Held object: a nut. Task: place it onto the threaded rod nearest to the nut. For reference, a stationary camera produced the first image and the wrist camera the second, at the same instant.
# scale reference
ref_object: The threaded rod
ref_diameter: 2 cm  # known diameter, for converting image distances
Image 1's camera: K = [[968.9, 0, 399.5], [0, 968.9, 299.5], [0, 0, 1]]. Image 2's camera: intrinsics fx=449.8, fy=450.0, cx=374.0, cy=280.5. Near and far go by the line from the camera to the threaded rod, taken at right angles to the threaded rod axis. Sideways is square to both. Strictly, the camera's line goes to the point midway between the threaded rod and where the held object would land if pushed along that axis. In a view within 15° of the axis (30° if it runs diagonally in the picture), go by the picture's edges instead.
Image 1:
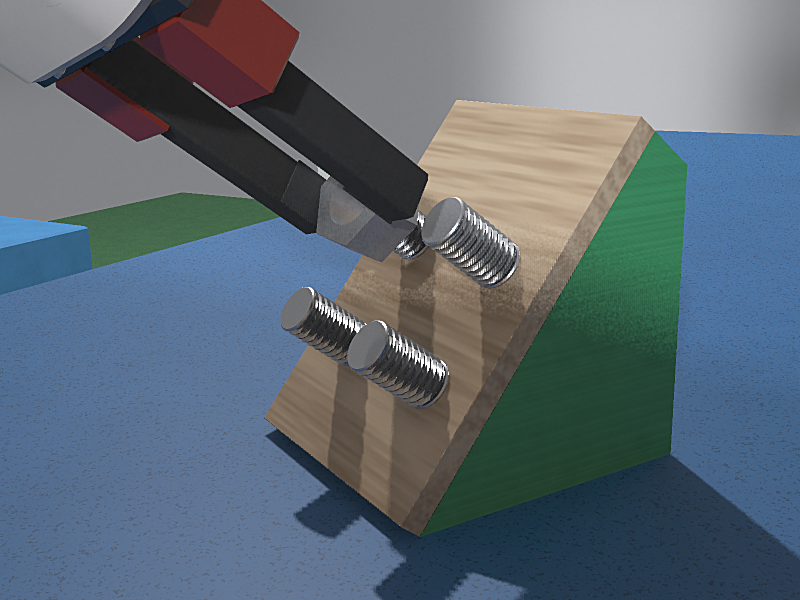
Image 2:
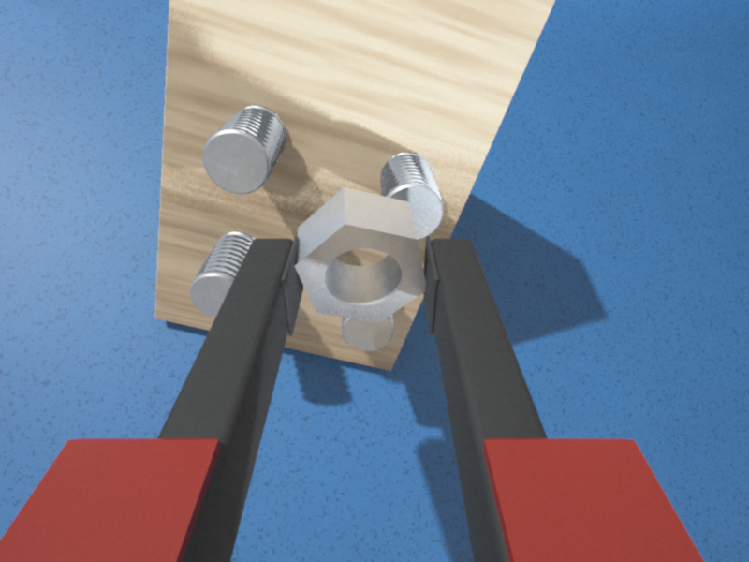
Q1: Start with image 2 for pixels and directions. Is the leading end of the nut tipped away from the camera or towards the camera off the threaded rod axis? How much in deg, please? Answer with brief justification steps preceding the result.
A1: If it were straight, the nut would be seen about 28° from end-on
It's seen about 38° from end-on
Its rear end leans 38 - 28 = 10° away from the camera, so its leading end points towards the camera
Final answer: towards, 10°
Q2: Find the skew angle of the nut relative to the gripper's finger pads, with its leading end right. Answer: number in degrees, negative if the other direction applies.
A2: -4
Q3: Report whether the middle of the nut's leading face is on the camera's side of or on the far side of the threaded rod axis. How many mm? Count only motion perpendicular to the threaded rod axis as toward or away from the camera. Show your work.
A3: Image 2: leading end at x=360, y=239, threaded rod at x=412, y=213
Image 1: leading end at x=385, y=214, threaded rod at x=441, y=219
Let g be the gap along the axis, d the offset away from image 2's camera, and s the offset to the right in image 2
s ≈ -16.1 mm
In image 2 it looks 4.6 mm out along the axis: 0.42 g + 0.9 d + 0.12 s = 4.6
In image 1 it looks 16.4 mm out along the axis: 0.84 g - 0.3 d - 0.45 s = 16.4
Solving: g = 11.6 mm, d = 1.9 mm
Final answer: far side, 1.9 mm
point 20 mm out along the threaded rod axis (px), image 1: x=401, y=188
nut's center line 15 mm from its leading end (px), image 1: x=354, y=198
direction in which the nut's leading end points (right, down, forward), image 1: [0.69, 0.31, 0.65]
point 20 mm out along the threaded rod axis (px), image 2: x=417, y=244
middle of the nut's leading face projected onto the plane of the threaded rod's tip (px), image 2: x=361, y=222
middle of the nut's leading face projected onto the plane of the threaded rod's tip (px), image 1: x=407, y=231
